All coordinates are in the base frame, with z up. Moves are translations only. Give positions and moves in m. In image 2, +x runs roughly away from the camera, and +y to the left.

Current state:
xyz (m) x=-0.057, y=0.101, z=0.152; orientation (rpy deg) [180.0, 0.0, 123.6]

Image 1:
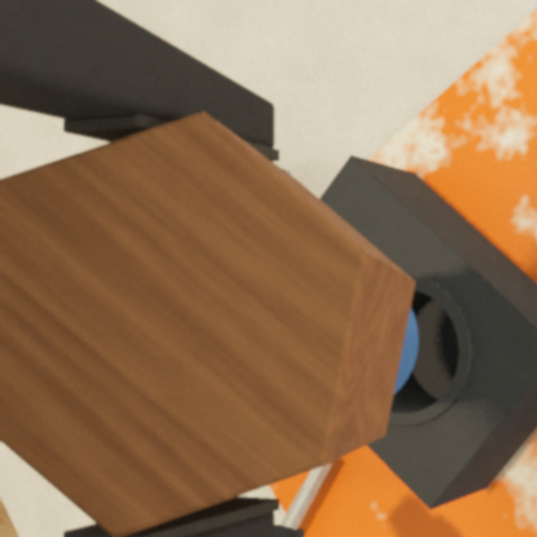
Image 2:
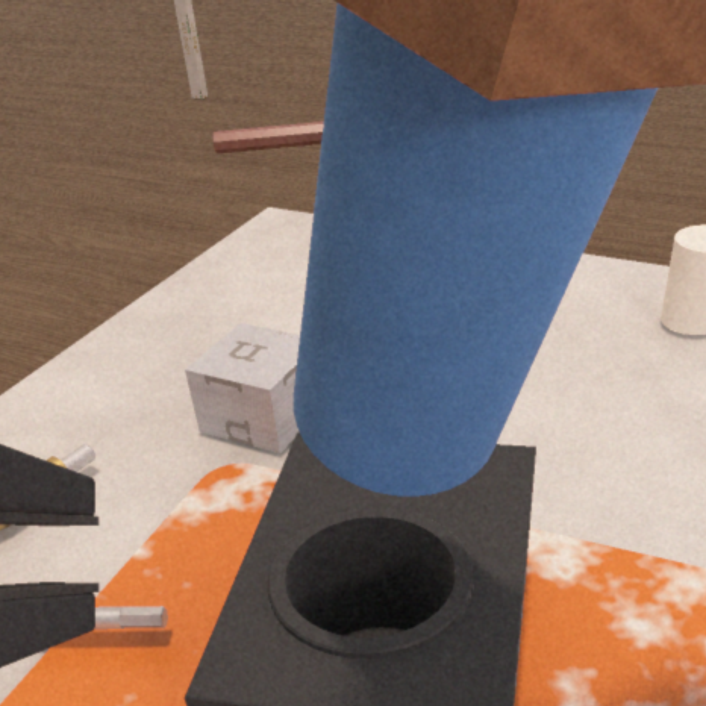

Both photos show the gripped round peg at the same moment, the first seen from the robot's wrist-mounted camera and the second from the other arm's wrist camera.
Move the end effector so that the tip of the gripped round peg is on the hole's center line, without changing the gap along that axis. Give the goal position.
x=-0.053, y=0.108, z=0.152
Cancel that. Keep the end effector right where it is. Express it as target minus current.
x=0.000, y=0.000, z=0.000
